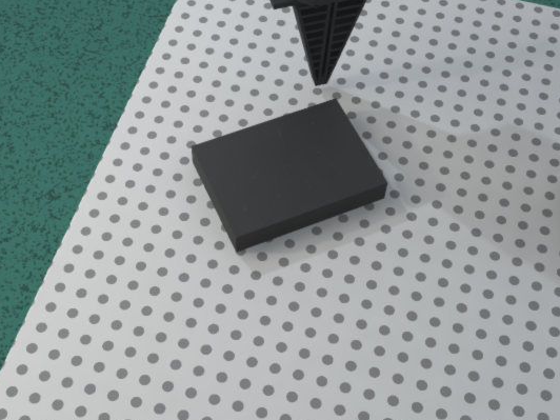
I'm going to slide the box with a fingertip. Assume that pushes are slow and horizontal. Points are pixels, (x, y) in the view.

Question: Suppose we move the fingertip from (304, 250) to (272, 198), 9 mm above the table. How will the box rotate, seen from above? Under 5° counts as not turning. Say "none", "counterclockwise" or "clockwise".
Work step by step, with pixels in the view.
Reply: In the view, it goes mostly up.
The center of mass is at (287, 172).
The push's line passes left of the center of mass.
Pushing up, left of the center of mass, turns it clockwise.
Answer: clockwise
